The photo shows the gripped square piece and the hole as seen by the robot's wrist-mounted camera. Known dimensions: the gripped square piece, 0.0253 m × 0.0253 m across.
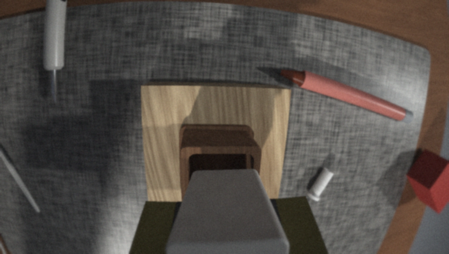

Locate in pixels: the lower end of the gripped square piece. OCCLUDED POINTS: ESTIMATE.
(225,199)
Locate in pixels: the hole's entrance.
(220,183)
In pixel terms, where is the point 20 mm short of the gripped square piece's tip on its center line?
(226,225)
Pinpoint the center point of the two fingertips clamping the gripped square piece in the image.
(226,224)
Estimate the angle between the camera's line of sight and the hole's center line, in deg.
29
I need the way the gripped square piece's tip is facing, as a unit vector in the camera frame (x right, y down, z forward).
[-0.01, -0.13, 0.99]
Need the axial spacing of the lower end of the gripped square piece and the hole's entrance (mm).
9.6
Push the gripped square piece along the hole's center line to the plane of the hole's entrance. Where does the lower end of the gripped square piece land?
(223,187)
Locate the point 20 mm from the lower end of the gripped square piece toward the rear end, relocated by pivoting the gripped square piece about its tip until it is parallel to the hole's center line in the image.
(232,231)
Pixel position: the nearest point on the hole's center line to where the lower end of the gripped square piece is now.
(222,195)
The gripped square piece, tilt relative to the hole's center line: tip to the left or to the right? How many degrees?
4° right
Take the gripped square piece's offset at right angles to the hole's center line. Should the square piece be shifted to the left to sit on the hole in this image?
Yes
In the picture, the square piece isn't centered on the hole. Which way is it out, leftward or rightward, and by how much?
Rightward, 0.8 mm
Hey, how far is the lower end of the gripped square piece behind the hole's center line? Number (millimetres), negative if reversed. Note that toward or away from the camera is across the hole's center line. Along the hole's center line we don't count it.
+2.3
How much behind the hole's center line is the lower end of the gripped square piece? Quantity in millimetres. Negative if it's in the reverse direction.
+2.3
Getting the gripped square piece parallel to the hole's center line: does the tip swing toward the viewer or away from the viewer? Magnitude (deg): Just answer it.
9° toward
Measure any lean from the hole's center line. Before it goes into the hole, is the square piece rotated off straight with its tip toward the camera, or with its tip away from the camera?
It's rotated with its tip away from the camera.
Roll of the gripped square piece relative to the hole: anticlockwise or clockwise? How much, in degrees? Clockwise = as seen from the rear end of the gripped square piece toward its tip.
4° anticlockwise
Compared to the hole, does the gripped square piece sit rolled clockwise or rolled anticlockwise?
Anticlockwise
